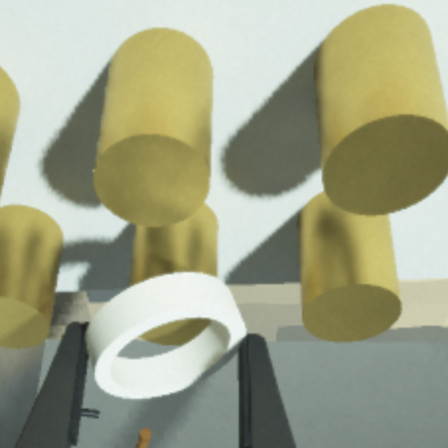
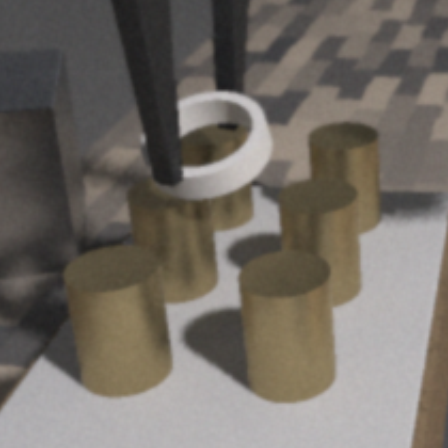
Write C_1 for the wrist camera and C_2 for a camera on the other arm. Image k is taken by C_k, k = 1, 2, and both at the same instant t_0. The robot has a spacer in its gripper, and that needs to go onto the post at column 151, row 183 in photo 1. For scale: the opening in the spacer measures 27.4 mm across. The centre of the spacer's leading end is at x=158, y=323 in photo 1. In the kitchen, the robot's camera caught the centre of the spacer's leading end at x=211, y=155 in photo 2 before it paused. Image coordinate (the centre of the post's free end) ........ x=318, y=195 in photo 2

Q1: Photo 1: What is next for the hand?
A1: Swing the spacer's tail end 20° to the left, pivoting on its leading end. Move the spacer 3.7 mm to the left and 29.4 mm nearer to the camera. Then slide it straight on.
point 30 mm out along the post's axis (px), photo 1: x=140, y=309
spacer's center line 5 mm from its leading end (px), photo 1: x=165, y=341
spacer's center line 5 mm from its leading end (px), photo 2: x=206, y=142
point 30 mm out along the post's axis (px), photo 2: x=312, y=97
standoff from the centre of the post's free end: 10.9 mm
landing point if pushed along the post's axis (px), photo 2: x=215, y=190
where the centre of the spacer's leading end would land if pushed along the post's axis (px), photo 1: x=161, y=285

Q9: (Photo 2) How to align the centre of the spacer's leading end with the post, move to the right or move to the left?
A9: right

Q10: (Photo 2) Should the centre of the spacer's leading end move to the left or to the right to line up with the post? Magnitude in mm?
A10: right, 28.3 mm
